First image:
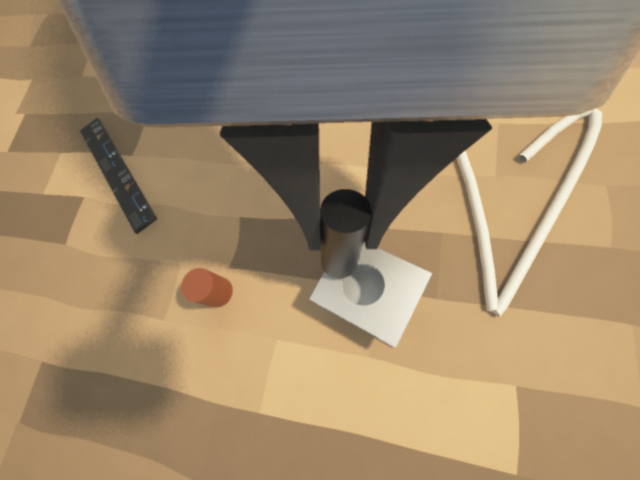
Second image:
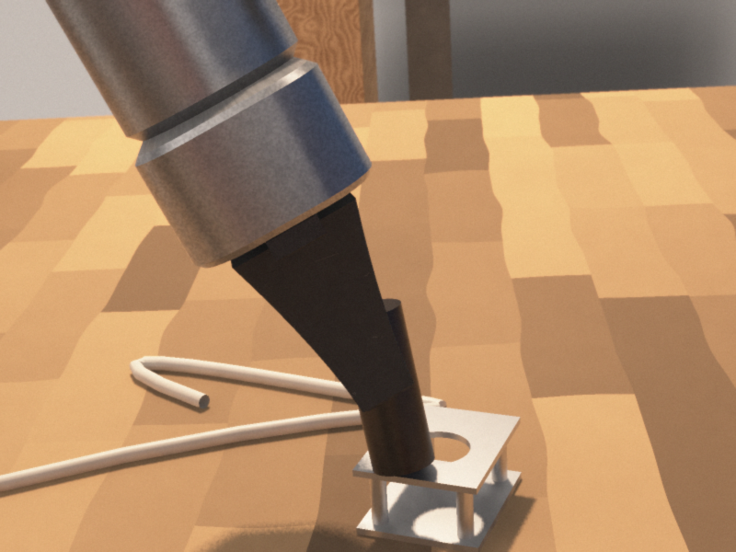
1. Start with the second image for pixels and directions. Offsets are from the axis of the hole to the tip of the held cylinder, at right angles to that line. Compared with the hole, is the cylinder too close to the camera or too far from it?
Too close
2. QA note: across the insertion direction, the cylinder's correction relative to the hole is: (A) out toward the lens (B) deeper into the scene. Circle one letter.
B
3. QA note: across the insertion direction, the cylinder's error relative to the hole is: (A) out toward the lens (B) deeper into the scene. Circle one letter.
A
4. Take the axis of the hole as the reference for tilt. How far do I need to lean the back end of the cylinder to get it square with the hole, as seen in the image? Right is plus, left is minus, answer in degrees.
9°
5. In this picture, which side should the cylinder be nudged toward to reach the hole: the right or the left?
It should be nudged toward the right.
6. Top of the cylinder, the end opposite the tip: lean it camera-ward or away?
Camera-ward
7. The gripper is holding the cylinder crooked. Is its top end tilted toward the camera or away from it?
away
